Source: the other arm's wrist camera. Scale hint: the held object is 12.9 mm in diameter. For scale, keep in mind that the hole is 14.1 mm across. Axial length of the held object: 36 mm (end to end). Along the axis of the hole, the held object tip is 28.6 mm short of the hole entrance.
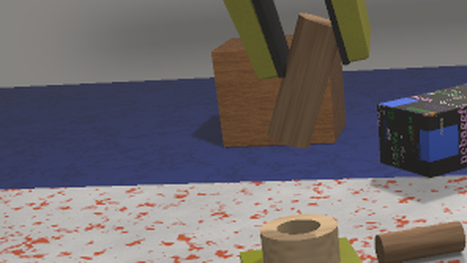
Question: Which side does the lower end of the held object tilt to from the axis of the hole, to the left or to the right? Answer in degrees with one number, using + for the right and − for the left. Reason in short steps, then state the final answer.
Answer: Lower end at (288, 140)
30 mm back along its center line: (315, 39)
If it were straight, that would be at (277, 35)
The difference has a component of 37.4 px to the right
At about 3.51 px/mm, that's 37.4 / 3.51 = 10.7 mm
Its tail end leans asin(10.7 / 30) = 21° that way, so its lower end points to the left
Answer: -21
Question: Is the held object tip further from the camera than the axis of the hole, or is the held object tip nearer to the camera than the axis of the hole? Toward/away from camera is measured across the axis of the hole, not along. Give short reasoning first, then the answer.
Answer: Lower end at (288, 140), hole at (298, 226)
Gap along the axis ≈ 28.6 mm
Pushed straight in, it lands at (297, 230)
Its miss has a component of 3.9 px nearer to the camera
Scale that way ≈ 1.04 px/mm
Offset = 3.9 / 1.04 = 3.8 mm
Answer: Nearer
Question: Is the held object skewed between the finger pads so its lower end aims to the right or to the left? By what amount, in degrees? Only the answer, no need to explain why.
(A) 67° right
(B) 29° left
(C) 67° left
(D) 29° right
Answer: B
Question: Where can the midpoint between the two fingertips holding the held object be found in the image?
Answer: (315, 58)
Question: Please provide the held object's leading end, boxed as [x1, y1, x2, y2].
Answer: [267, 131, 309, 148]
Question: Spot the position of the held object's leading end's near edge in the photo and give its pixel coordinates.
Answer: (289, 146)
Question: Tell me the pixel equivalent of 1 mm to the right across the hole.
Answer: 3.2
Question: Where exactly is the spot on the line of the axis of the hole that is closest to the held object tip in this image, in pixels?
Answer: (289, 136)
